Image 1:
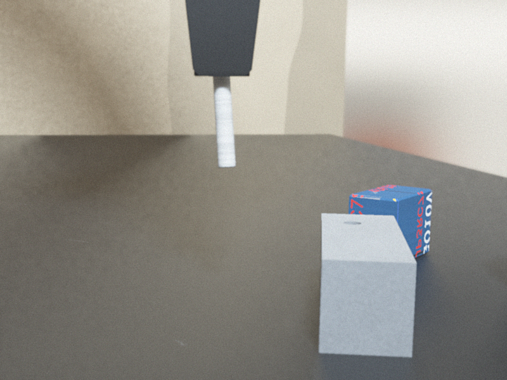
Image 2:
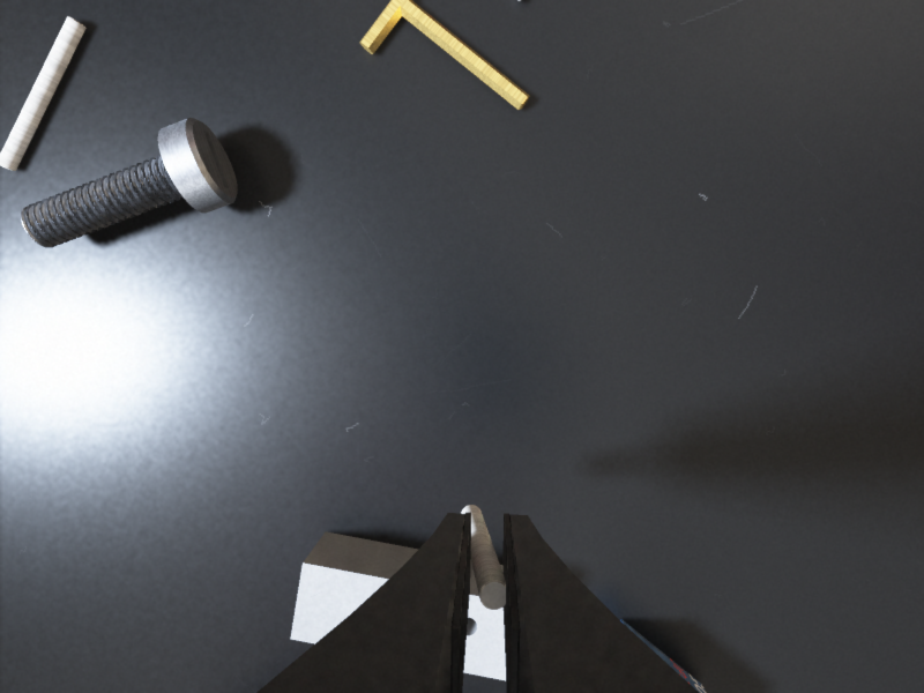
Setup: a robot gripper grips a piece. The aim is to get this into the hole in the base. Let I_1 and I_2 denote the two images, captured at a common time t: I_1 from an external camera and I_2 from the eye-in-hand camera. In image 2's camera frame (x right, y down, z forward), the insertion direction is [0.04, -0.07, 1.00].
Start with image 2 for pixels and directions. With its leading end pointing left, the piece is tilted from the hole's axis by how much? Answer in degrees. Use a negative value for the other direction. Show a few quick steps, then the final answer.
Leading end at (471, 514)
30 mm back along its center line: (484, 561)
If it were straight, that would be at (465, 573)
The difference has a component of 18.0 px right
At about 5.68 px/mm, that's 18.0 / 5.68 = 3.2 mm
Its tail end leans asin(3.2 / 30) = 6° that way, so its leading end points left
=> 6
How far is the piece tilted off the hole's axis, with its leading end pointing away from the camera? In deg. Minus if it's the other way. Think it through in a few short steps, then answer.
Leading end at (471, 514)
30 mm back along its center line: (484, 561)
If it were straight, that would be at (465, 573)
The difference has a component of 12.8 px towards the camera
At about 5.52 px/mm, that's 12.8 / 5.52 = 2.3 mm
Its tail end leans asin(2.3 / 30) = 4° that way, so its leading end points away from the camera
=> 4
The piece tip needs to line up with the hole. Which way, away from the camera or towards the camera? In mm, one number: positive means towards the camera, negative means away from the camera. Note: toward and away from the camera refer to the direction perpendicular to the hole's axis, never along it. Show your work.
Image 2: leading end at (471, 514), hole at (467, 626)
Image 1: leading end at (226, 167), hole at (352, 222)
Let g be the gap along the axis, d the offset away from image 2's camera, and s the offset to the right in image 2
s ≈ -1.3 mm
In image 2 it looks -22.9 mm out along the axis: 0.48 g + 0.88 d + 0.01 s = -22.9
In image 1 it looks 13.3 mm out along the axis: 0.98 g + 0.03 d + 0.18 s = 13.3
Solving: g = 14.9 mm, d = -34.1 mm
=> -34.1
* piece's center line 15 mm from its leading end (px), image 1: (223, 110)
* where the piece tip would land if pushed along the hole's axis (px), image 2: (473, 494)
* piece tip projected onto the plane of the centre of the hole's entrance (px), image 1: (226, 221)
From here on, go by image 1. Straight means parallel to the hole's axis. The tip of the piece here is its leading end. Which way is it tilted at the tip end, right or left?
right
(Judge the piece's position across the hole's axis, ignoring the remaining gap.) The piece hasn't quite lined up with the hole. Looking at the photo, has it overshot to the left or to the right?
It has overshot to the left.
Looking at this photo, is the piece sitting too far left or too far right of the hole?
It's sitting too far left.
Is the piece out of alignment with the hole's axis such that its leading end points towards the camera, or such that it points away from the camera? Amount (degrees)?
6° towards
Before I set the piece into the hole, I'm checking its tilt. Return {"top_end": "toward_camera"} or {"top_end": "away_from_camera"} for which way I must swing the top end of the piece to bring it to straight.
{"top_end": "toward_camera"}
